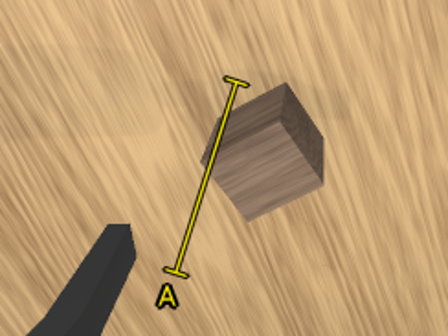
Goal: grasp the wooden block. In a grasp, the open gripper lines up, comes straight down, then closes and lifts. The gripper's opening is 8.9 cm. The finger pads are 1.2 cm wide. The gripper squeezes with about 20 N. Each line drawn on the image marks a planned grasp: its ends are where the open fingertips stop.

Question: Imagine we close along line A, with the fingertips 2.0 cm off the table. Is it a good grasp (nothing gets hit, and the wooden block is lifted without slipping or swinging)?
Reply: No
